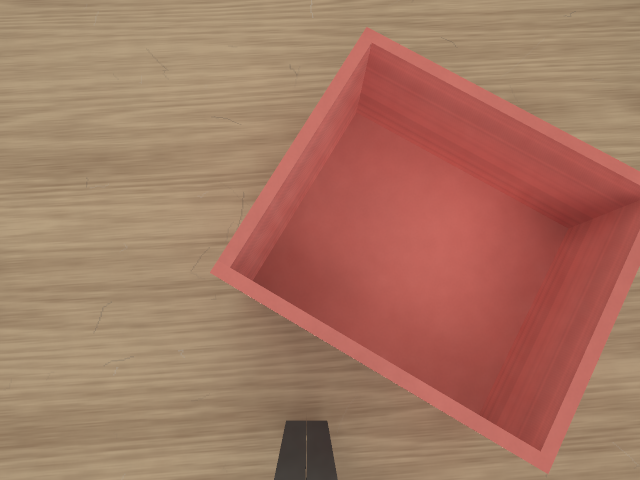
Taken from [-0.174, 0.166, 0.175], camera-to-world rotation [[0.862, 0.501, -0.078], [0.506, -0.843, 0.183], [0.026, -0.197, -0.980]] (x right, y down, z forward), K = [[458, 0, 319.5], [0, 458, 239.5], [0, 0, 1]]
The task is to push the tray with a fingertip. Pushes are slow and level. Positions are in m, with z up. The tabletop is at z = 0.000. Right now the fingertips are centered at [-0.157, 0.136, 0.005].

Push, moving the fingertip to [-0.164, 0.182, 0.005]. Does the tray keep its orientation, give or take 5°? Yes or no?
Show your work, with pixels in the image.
The push goes from [306, 432] to [353, 306].
In the image, it goes mostly up.
The center of mass is at [422, 248]. Projected to the push's height, it's at [414, 255].
The push's line passes left of the center of mass.
Pushing up, left of the center of mass, turns it clockwise.
Answer: No
